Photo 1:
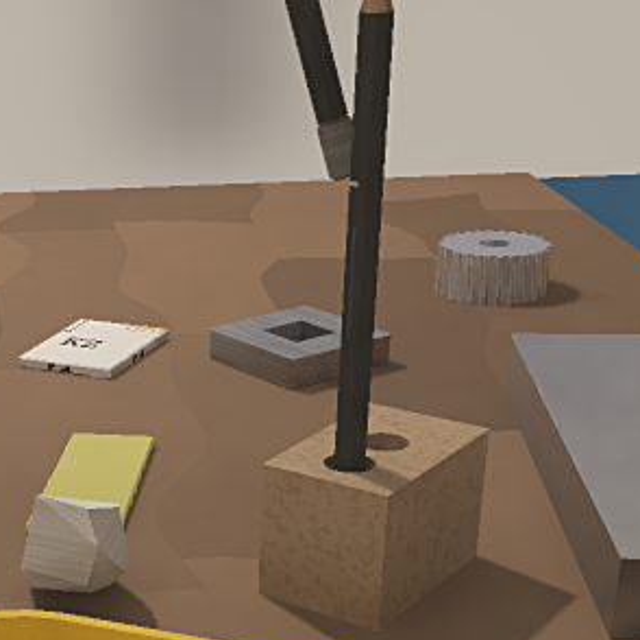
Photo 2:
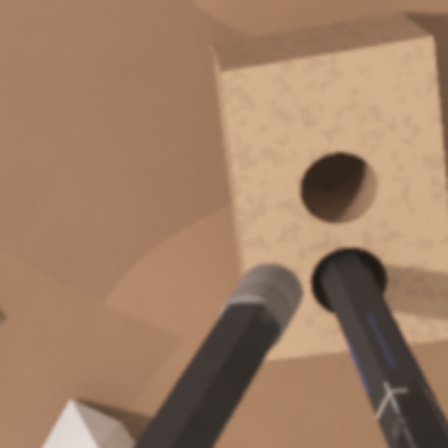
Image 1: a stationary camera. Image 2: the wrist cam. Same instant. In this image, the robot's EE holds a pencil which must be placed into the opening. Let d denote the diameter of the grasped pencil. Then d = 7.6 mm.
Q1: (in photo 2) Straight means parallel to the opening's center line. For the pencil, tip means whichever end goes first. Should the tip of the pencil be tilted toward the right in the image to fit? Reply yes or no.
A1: no

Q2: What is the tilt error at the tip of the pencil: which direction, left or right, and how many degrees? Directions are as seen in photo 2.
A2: Right, 16°
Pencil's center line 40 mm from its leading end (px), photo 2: x=185, y=429
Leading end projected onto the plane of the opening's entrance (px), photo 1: x=334, y=426
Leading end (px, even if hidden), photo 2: x=273, y=288
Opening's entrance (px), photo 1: x=383, y=442
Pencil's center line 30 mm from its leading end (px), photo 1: x=311, y=37
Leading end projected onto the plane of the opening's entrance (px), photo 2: x=244, y=189
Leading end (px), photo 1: x=347, y=176
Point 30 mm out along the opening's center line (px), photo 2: x=363, y=234

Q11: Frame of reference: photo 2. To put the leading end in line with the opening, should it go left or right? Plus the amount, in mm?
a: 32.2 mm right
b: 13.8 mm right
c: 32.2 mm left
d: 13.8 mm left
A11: b

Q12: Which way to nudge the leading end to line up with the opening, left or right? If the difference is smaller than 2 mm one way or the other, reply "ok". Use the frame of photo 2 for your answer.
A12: Right
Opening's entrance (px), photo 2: x=338, y=188

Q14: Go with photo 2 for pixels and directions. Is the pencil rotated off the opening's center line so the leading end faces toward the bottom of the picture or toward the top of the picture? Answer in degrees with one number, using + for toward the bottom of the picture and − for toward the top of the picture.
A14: -8

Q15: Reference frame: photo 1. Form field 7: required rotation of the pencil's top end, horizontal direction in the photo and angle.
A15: Right, 17°

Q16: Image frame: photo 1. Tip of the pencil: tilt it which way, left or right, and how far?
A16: 17° to the left
